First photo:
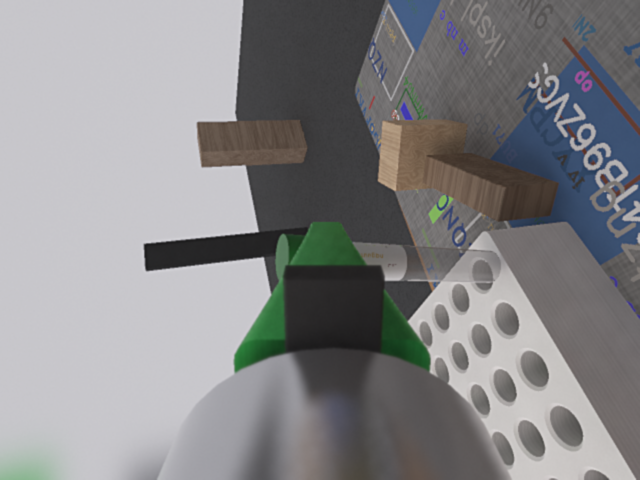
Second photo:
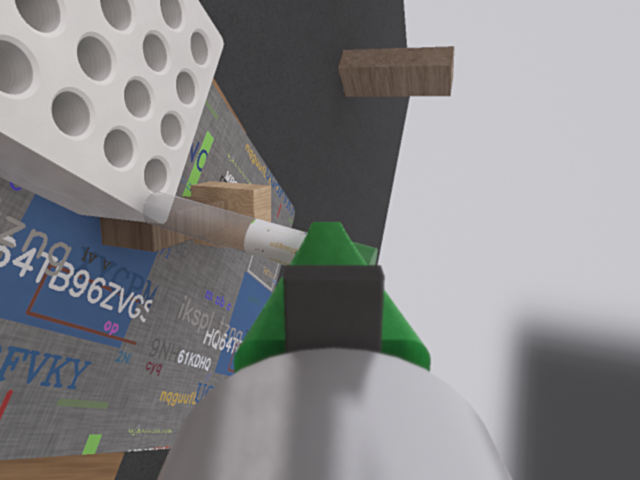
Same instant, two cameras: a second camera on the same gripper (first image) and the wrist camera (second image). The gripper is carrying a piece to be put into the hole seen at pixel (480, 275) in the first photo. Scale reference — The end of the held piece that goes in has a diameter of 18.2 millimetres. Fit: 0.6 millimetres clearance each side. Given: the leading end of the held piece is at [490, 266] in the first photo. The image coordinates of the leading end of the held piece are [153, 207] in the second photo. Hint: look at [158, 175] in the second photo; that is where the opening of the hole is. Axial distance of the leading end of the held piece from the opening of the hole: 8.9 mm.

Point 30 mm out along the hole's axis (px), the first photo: [438, 282]
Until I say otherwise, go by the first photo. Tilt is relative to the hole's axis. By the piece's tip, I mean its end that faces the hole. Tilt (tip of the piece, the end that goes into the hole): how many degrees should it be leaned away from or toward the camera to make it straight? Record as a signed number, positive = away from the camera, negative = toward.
-4°
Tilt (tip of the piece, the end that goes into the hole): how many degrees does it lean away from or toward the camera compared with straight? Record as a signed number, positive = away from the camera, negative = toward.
4°
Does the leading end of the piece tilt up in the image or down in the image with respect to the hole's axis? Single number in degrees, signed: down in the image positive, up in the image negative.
9
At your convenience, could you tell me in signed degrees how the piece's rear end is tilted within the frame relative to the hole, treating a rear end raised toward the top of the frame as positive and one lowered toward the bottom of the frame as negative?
+9°
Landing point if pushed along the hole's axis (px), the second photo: [140, 205]
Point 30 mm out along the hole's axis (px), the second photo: [203, 178]
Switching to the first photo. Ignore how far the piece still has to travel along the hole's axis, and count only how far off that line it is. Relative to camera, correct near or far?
Far
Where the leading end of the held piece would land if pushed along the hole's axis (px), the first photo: [503, 264]
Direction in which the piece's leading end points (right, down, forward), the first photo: [0.93, 0.06, 0.36]
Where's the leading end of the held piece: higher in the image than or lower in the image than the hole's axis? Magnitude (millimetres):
4 mm higher
